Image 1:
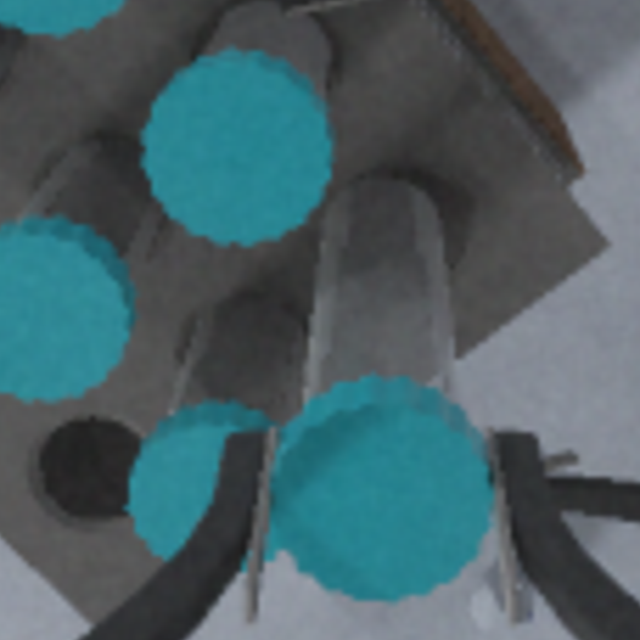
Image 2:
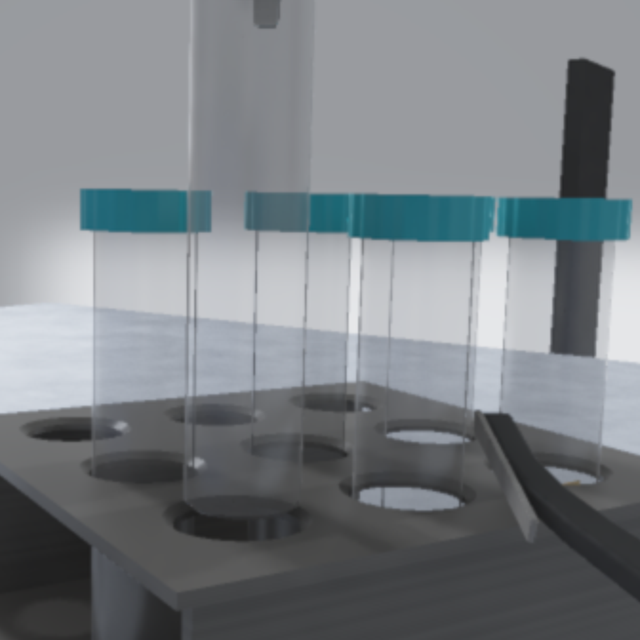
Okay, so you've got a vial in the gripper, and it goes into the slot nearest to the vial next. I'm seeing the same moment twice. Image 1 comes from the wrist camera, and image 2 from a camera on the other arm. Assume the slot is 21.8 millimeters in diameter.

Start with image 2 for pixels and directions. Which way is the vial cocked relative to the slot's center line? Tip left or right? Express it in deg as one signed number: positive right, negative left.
0
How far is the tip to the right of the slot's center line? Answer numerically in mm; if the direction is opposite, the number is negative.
0.8
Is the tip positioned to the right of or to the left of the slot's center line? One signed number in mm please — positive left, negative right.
-0.8
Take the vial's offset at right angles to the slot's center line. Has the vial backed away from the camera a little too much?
Yes
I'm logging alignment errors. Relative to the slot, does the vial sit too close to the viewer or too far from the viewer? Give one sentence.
It sits too far from the viewer.
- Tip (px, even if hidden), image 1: (381, 231)
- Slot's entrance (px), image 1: (407, 231)
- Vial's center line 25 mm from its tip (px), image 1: (381, 281)
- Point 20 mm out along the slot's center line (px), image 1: (408, 270)
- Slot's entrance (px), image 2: (237, 516)
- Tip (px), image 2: (242, 503)
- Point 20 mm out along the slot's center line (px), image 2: (239, 400)
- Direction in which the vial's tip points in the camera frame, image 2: [-0.02, 0.99, 0.14]
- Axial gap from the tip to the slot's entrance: 1.0 mm
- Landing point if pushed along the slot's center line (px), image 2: (242, 509)
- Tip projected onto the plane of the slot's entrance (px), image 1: (381, 230)
